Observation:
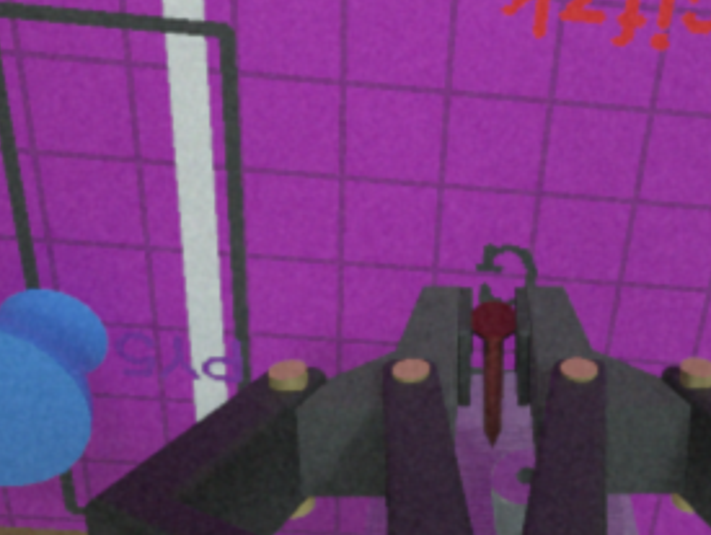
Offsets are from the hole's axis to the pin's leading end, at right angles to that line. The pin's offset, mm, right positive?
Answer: -5.7 mm
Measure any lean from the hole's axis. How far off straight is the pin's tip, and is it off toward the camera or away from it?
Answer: 9°, away from the camera
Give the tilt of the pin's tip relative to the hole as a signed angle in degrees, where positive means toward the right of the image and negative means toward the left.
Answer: -5°
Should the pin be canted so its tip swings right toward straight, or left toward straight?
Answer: Right
